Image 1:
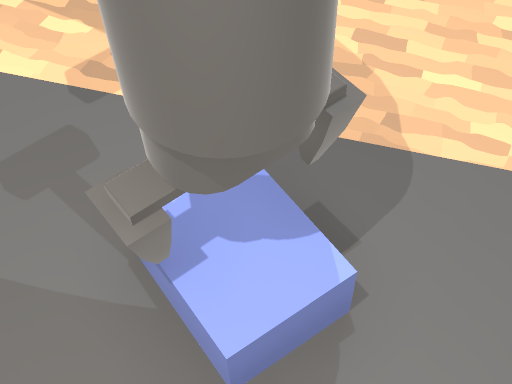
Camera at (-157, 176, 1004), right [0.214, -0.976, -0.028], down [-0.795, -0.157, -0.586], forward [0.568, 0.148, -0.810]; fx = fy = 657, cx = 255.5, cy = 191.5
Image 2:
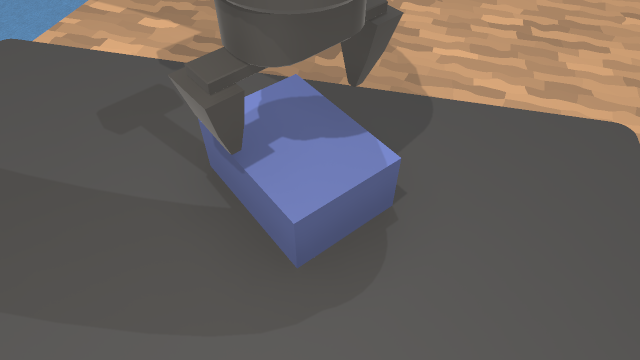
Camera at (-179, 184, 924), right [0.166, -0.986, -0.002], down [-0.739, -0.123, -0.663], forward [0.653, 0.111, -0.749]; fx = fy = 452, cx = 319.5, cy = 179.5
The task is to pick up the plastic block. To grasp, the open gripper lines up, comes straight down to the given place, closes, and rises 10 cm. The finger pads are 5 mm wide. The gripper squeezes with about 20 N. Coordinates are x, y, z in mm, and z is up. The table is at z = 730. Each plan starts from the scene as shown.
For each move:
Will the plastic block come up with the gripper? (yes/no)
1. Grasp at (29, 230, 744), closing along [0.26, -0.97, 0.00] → no
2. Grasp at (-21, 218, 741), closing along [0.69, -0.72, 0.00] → yes
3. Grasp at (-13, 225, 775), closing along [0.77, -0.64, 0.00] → no
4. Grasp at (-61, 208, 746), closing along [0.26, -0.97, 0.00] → no
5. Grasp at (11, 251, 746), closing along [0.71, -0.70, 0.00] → yes
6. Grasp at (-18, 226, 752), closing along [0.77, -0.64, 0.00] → yes
